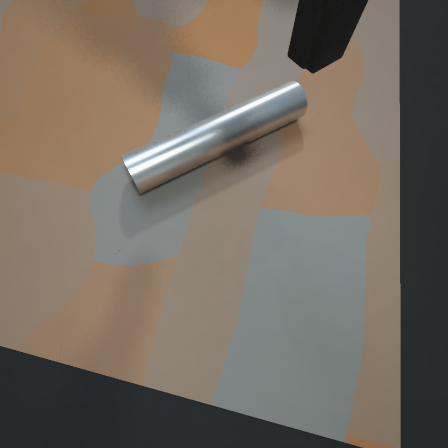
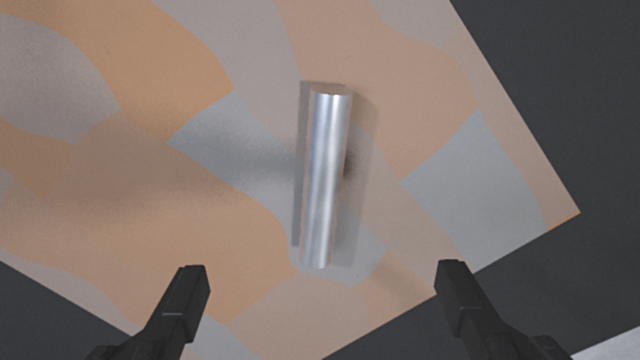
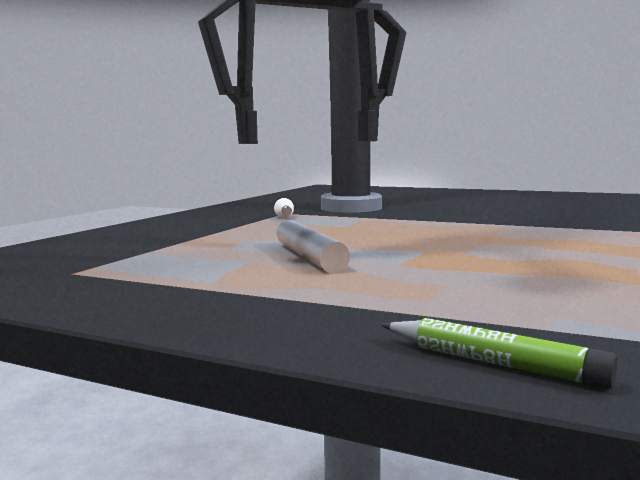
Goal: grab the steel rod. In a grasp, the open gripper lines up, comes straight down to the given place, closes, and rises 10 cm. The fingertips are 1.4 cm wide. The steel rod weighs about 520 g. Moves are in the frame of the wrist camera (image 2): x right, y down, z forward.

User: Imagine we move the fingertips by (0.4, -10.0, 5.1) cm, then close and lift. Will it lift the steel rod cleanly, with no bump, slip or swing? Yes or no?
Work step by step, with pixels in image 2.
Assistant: Open fingertips: (242, 86) and (413, 82)
Their height above the table: 1.0 cm
Way in: clear.
The fingers overlap it by 1.6 cm from their tips.
Width at the pads: 2.5 cm
Once gripped, the pads press on it head-on.
Weight: about 520 g
Center of mass: (322, 184), 6.3 cm horizontally from the middle of where it's gripped
That's more twist than the pads can resist.
Answer: No

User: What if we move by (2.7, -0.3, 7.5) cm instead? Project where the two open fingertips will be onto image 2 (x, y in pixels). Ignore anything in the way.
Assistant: (284, 241) and (438, 238)

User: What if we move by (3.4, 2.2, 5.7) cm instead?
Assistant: (293, 287) and (459, 283)
